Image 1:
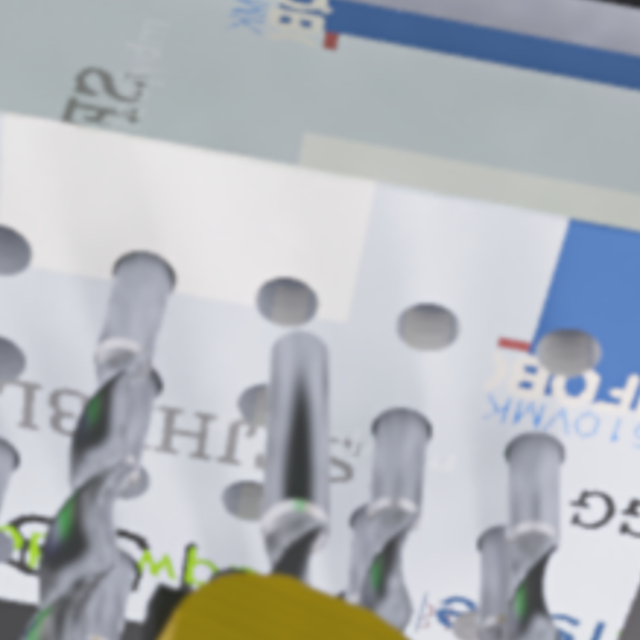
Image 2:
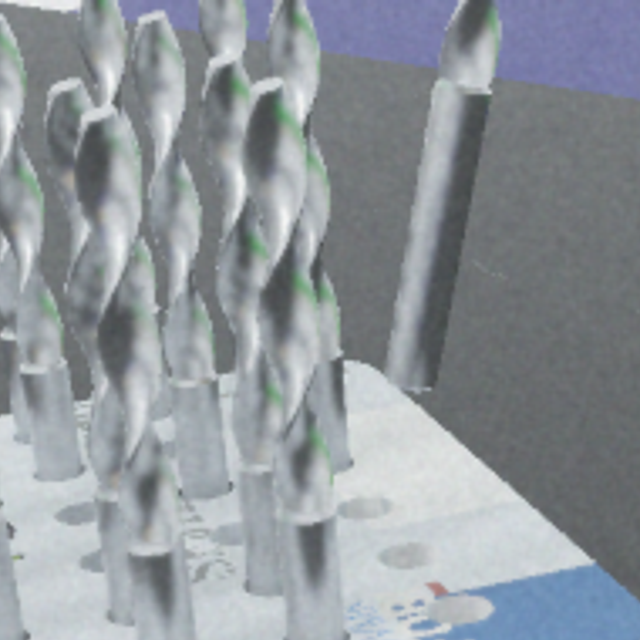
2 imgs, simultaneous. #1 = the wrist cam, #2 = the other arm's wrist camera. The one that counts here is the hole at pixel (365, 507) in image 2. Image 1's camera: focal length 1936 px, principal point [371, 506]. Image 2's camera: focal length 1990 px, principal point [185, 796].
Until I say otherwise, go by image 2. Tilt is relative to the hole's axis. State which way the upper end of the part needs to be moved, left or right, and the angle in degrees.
Left, 13 degrees
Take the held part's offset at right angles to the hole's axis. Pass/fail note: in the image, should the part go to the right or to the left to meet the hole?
To the left
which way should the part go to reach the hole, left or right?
left
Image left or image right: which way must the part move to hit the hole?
Image left
